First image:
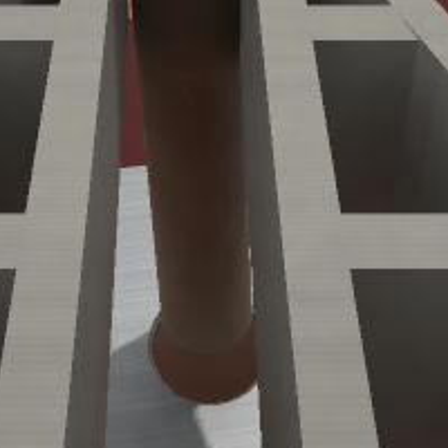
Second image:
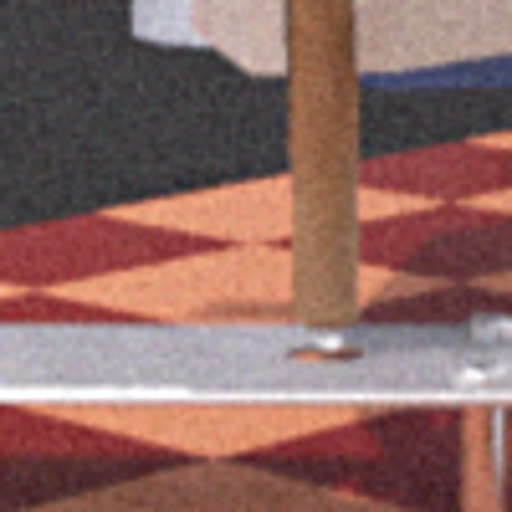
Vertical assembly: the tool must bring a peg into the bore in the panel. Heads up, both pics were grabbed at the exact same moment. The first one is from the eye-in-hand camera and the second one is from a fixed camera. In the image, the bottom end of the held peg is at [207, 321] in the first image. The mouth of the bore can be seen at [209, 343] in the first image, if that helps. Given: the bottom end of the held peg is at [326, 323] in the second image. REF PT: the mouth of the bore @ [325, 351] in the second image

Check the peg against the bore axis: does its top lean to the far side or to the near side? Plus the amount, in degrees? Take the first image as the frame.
6° to the far side

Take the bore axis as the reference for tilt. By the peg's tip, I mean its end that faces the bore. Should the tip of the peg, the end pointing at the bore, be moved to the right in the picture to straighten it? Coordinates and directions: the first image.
No
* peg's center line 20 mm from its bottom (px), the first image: [196, 160]
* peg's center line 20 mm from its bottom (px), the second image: [324, 169]
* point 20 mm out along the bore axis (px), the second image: [322, 194]
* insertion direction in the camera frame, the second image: [0.03, 0.97, 0.24]
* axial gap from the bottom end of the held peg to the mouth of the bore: 3.6 mm
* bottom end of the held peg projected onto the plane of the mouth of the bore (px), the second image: [327, 351]
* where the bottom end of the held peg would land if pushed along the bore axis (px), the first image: [207, 343]
